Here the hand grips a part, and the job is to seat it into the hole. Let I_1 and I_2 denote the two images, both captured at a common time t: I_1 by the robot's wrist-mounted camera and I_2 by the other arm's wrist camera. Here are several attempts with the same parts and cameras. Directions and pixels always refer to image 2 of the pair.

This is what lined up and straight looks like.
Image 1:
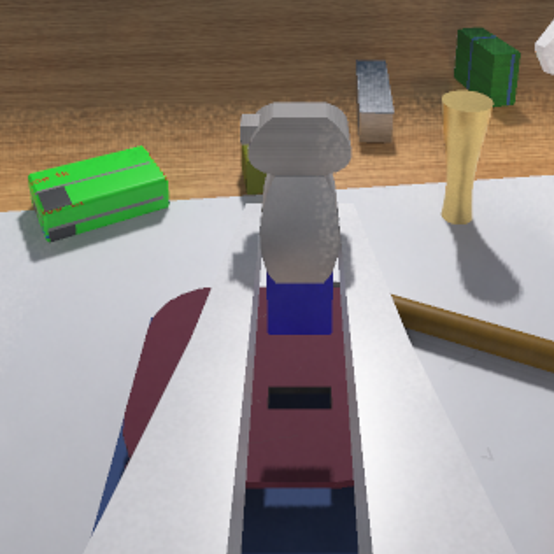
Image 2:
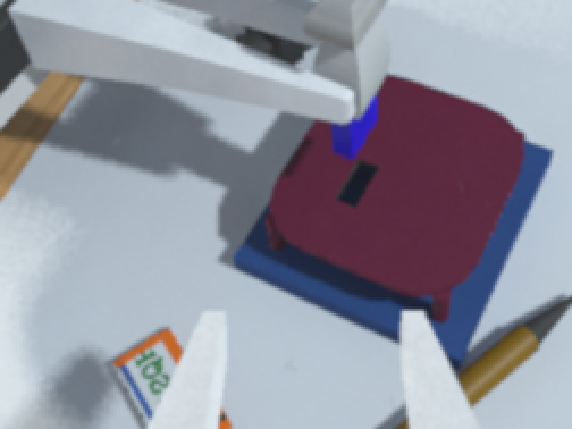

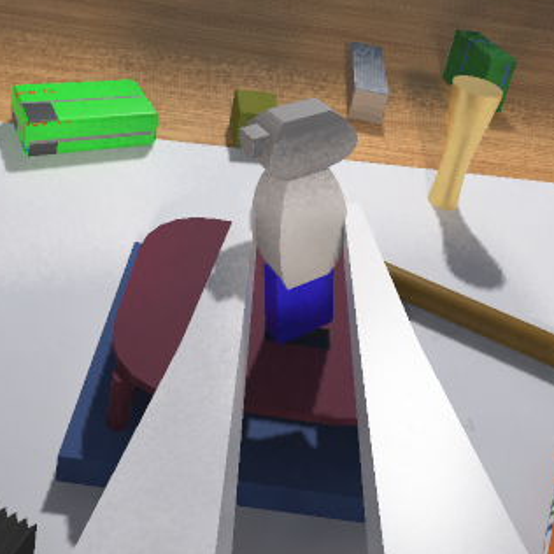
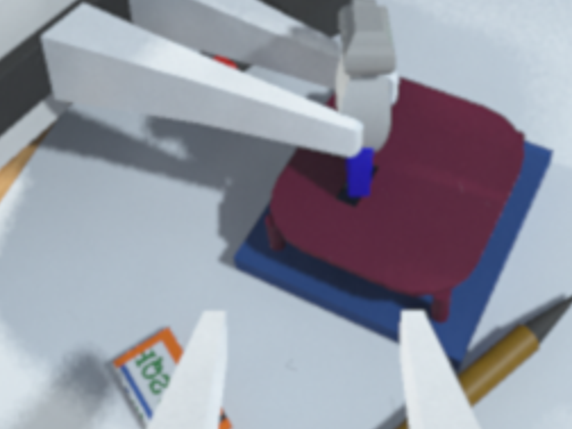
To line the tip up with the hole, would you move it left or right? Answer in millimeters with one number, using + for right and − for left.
0.0
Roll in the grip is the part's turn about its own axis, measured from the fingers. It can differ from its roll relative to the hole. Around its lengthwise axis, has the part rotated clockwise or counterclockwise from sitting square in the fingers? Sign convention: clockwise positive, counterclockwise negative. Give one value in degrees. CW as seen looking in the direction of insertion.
-30.2
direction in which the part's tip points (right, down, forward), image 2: [-0.02, 0.75, 0.66]

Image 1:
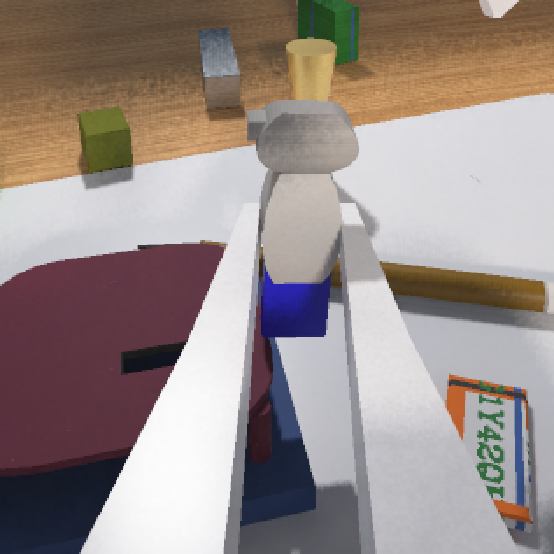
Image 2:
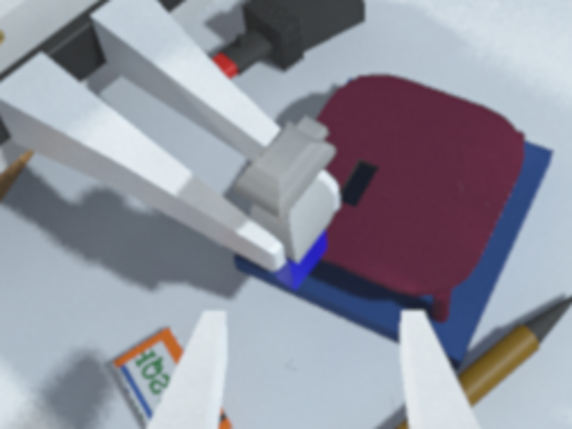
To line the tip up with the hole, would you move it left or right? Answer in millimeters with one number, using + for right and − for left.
17.7
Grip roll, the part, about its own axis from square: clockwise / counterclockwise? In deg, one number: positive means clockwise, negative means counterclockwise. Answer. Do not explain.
-5.4
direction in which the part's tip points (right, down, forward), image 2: [0.07, 0.57, 0.82]

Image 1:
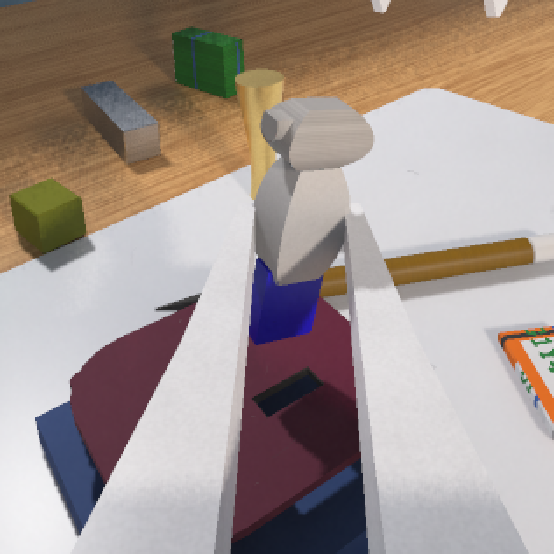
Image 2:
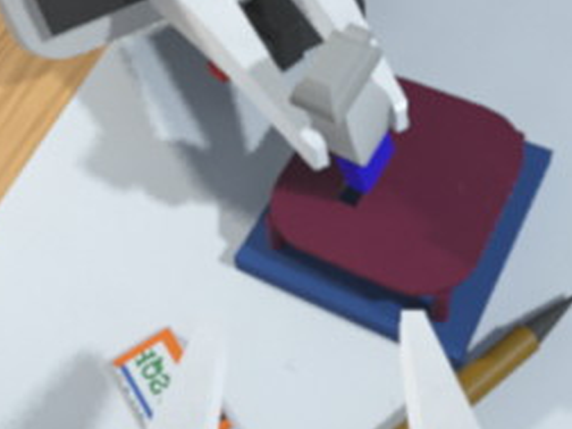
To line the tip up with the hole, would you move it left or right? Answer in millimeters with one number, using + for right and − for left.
-4.4
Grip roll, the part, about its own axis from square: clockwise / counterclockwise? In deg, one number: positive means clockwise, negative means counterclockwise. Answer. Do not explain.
-30.3
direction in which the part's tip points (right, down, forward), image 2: [0.22, 0.49, 0.85]

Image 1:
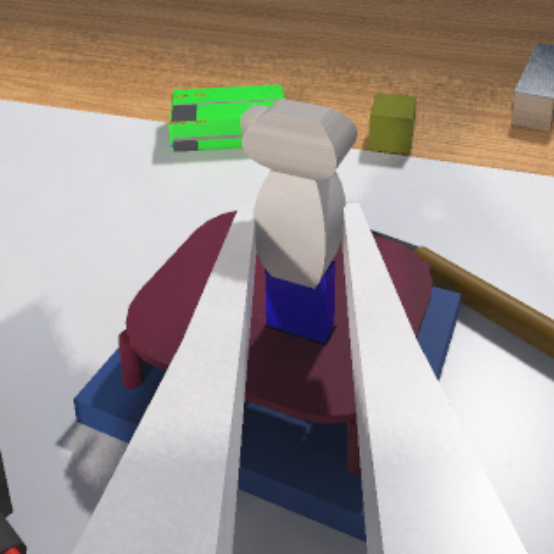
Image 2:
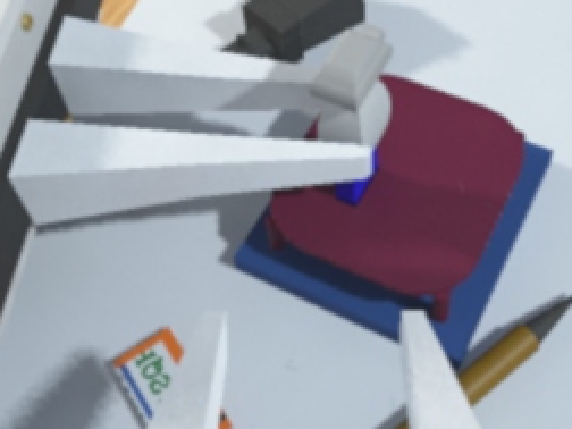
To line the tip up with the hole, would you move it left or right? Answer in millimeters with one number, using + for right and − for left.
0.1
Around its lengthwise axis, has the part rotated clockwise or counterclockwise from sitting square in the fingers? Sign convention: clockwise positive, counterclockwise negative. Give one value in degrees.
22.9
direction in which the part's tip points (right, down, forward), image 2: [0.06, 0.63, 0.78]

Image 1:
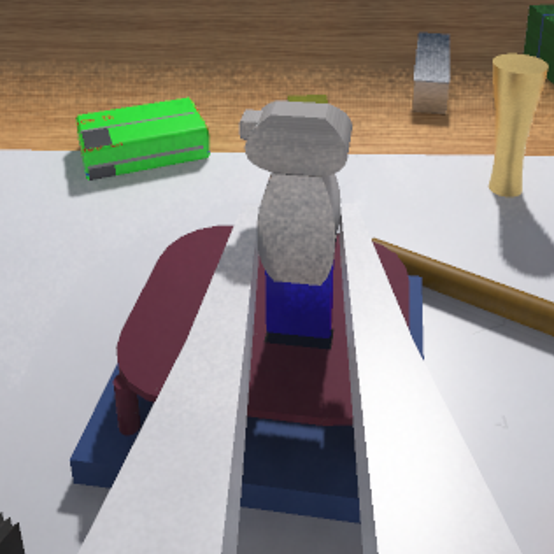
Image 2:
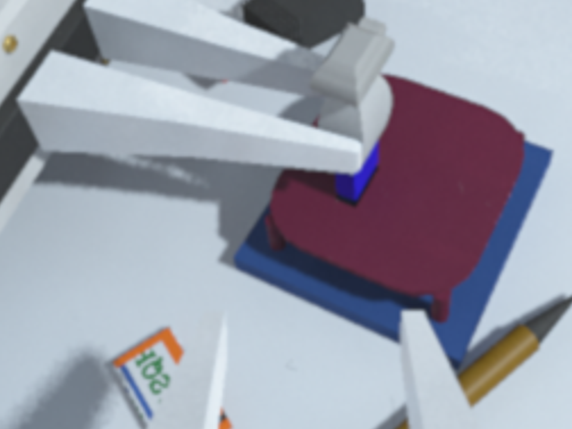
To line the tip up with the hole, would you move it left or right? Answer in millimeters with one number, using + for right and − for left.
-0.1
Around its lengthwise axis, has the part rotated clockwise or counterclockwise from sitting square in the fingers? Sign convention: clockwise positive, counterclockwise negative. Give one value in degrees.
8.1
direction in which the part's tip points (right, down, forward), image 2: [0.06, 0.62, 0.78]
